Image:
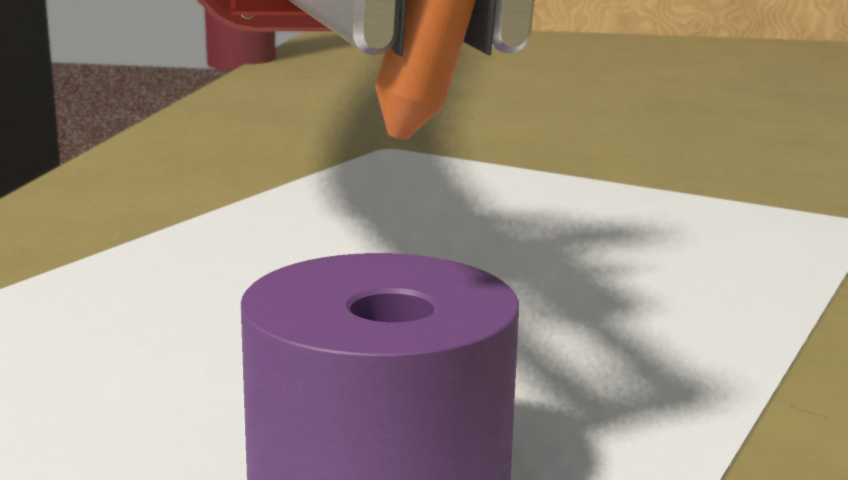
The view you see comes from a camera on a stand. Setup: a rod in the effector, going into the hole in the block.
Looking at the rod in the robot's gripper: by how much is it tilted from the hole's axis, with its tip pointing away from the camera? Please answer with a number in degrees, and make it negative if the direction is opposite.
-6

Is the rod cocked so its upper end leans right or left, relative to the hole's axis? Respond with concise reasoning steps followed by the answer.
Tip at (397,136)
20 mm back along its center line: (424,43)
If it were straight, that would be at (398,40)
The difference has a component of 26.4 px right
At about 4.91 px/mm, that's 26.4 / 4.91 = 5.4 mm
Its upper end leans asin(5.4 / 20) = 16° that way, so its tip points left
So: Right

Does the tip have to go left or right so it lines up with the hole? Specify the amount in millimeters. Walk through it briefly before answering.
Tip at (397,136), hole at (392,304)
Gap along the axis ≈ 37.8 mm
Pushed straight in, it lands at (395,305)
Its miss has a component of 3.3 px right
Scale that way ≈ 4.55 px/mm
Offset = 3.3 / 4.55 = 0.7 mm
So: 0.7 mm left

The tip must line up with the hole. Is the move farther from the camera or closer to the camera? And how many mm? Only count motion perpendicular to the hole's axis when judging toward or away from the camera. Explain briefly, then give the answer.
Tip at (397,136), hole at (392,304)
Gap along the axis ≈ 37.8 mm
Pushed straight in, it lands at (395,305)
Its miss has a component of 1.4 px closer to the camera
Scale that way ≈ 1.68 px/mm
Offset = 1.4 / 1.68 = 0.8 mm
So: 0.8 mm farther

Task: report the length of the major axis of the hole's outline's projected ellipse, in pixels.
84

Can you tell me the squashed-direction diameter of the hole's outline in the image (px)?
31

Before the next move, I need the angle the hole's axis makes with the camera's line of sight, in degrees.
68

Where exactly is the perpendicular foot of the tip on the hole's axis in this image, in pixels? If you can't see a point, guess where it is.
(394,136)
